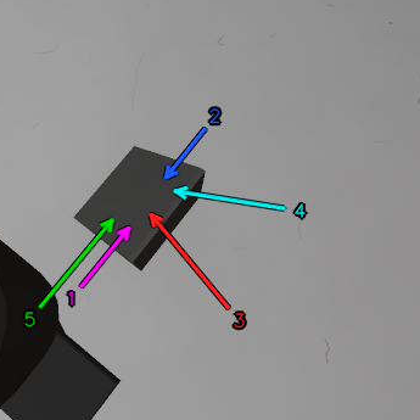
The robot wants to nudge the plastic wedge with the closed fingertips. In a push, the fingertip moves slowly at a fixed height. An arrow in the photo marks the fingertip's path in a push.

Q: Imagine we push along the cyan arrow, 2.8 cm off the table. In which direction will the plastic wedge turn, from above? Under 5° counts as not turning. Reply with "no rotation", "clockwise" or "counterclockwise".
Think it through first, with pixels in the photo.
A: The push goes from (283, 208) to (175, 191).
In the photo, it goes mostly left.
The center of mass is at (145, 208). Projected to the push's height, it's at (142, 200).
The push's line passes above the center of mass.
Pushing left, above the center of mass, turns it counterclockwise.
Answer: counterclockwise
